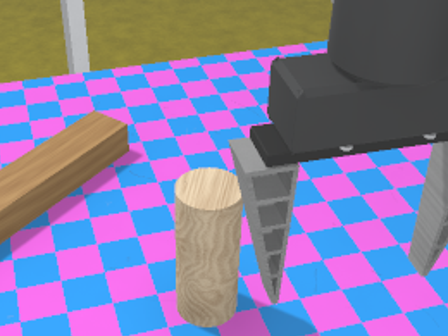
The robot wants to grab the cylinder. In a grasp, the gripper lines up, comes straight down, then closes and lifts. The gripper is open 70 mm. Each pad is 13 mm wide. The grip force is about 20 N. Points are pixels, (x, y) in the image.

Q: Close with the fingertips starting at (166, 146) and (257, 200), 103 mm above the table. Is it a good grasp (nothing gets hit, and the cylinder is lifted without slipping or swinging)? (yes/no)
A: no
